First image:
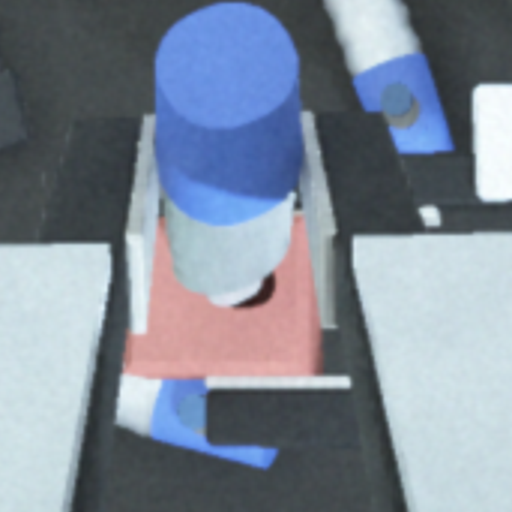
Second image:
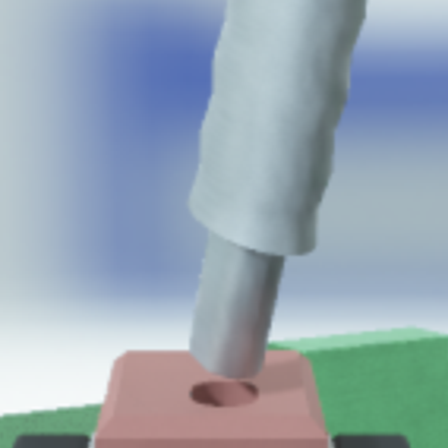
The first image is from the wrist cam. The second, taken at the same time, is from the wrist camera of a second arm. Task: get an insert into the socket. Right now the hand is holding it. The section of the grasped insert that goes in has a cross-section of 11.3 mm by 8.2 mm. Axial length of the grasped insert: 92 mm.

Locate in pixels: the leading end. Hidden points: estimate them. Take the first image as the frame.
[232, 280]
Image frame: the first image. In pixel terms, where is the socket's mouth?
[244, 283]
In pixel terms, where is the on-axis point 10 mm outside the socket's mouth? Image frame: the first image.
[234, 276]
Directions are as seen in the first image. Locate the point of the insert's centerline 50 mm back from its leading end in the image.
[229, 183]
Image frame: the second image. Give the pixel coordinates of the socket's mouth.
[224, 392]
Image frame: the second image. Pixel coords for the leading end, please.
[224, 359]
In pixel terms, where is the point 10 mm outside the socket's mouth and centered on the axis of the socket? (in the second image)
[224, 317]
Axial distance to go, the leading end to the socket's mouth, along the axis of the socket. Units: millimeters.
4.0 mm
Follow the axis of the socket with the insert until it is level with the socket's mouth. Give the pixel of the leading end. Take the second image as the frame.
[224, 389]
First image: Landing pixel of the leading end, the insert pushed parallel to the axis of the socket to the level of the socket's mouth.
[236, 283]
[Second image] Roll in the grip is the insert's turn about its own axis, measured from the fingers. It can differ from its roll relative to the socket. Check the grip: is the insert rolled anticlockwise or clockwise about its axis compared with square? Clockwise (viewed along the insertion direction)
Anticlockwise
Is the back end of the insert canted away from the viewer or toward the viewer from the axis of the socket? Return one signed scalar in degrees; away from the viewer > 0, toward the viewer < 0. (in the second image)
-9.9
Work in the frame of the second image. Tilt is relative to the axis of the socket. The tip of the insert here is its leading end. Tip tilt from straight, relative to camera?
9.9° away from the camera.
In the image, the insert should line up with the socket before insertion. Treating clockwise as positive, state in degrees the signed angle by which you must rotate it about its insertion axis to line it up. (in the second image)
+28.1°
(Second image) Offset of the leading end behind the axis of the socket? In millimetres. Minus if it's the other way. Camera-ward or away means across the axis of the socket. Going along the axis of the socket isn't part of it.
1.4
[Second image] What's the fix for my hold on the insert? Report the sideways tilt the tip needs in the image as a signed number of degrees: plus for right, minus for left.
9.9°
